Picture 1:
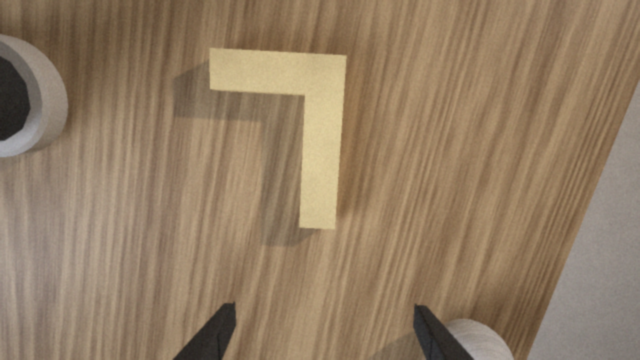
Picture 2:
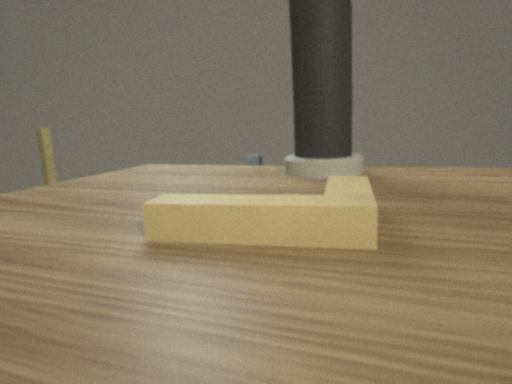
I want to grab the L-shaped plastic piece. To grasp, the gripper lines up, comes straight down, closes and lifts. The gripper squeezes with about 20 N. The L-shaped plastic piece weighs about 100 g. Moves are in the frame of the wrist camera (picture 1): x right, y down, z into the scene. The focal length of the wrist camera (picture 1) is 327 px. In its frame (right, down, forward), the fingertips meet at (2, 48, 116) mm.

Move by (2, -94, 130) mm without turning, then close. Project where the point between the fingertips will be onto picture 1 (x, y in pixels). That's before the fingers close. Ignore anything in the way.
(324, 119)

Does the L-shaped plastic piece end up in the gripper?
Yes
